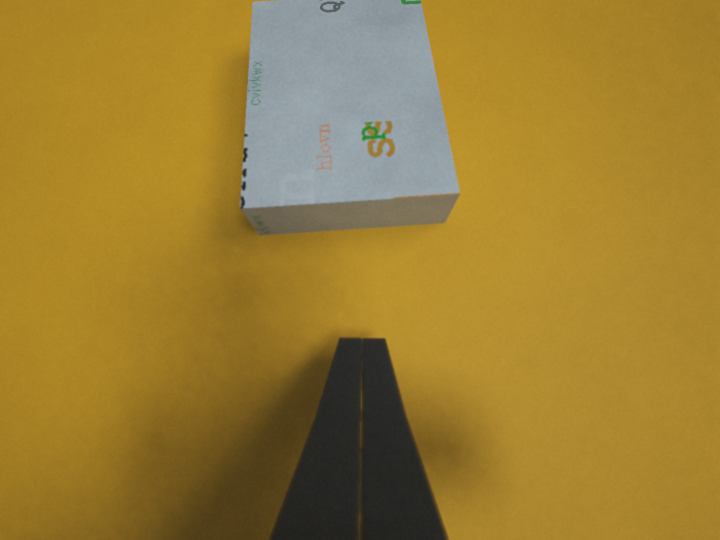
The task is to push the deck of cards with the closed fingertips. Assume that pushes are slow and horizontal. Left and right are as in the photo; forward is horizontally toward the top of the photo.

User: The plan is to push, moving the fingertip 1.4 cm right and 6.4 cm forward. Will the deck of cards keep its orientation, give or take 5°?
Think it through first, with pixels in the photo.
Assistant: The push goes from [362, 349] to [401, 168].
In the photo, it goes mostly up.
The center of mass is at [344, 106]. Projected to the push's height, it's at [344, 111].
The push's line passes right of the center of mass.
Pushing up, right of the center of mass, turns it counterclockwise.
Answer: No
